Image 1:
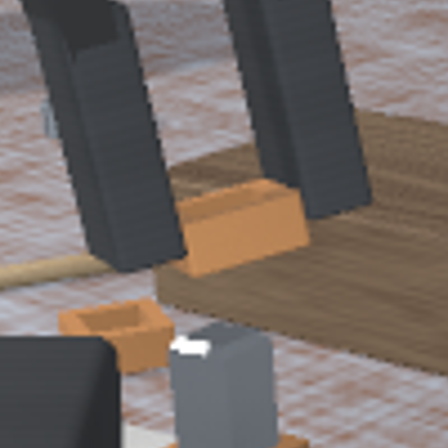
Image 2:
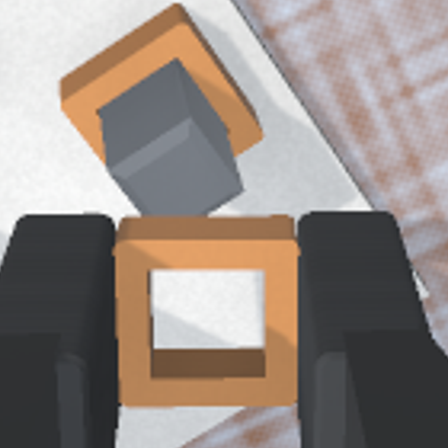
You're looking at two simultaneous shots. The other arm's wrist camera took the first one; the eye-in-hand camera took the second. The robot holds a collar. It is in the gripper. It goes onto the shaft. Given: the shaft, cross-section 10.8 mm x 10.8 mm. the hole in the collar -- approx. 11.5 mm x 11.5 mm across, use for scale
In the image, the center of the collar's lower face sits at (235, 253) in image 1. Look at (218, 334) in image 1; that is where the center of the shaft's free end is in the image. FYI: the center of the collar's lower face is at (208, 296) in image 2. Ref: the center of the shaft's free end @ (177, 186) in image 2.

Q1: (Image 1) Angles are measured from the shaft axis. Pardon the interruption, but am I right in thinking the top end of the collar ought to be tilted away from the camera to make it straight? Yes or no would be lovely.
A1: No

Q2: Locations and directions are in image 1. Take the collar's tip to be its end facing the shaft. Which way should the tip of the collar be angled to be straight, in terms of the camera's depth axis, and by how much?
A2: Away from the camera, 5.5°

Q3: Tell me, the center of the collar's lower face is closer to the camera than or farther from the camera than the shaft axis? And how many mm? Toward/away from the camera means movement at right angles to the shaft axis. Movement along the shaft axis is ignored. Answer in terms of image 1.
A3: closer, 5.4 mm

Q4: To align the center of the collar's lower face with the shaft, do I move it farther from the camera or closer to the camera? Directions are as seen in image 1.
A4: farther

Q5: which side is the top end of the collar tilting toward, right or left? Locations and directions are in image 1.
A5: left

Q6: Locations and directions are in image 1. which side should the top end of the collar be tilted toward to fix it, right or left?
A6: right

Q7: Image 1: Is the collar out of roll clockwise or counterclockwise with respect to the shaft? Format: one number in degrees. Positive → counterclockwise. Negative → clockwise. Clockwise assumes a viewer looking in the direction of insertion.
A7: -32.7

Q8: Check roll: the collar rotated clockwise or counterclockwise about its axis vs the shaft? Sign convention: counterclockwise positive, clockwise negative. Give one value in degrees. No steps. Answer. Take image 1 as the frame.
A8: -32.7
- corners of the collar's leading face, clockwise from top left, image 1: (161, 261), (275, 228), (313, 244), (193, 279)
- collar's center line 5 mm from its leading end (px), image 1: (227, 219)
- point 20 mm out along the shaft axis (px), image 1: (207, 201)
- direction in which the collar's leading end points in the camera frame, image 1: [0.21, 0.93, 0.31]
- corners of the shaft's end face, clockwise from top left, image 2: (124, 178), (188, 137), (229, 194), (167, 234)
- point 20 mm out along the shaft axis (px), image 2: (196, 274)
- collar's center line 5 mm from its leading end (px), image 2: (207, 315)
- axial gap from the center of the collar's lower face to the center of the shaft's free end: 13.7 mm
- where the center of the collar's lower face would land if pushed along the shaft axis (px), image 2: (194, 236)
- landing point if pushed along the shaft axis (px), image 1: (243, 344)

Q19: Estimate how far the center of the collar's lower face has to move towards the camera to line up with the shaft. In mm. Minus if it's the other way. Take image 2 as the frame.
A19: 6.3
